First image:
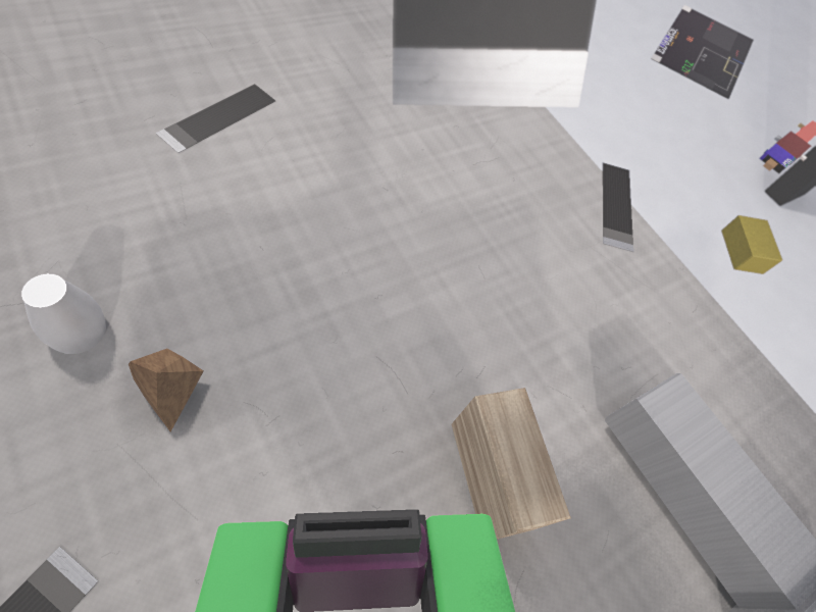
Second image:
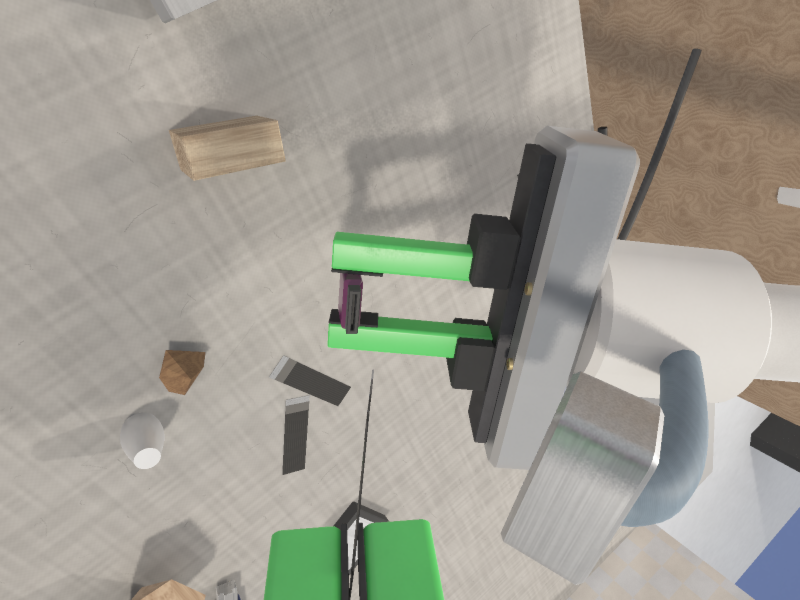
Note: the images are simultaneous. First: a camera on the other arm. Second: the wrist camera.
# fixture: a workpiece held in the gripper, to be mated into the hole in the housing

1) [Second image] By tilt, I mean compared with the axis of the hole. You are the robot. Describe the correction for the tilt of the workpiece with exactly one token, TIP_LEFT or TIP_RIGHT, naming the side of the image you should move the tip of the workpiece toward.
TIP_LEFT

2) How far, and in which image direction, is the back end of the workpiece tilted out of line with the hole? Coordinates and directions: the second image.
11° to the left

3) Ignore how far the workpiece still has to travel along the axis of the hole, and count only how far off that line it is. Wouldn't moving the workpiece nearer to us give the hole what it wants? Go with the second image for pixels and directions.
No

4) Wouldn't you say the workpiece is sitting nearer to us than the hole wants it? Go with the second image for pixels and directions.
Yes

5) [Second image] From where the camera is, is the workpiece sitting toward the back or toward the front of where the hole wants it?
front

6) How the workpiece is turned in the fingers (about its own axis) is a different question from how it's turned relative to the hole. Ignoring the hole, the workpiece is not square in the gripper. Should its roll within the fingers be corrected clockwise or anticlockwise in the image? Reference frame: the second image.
Anticlockwise
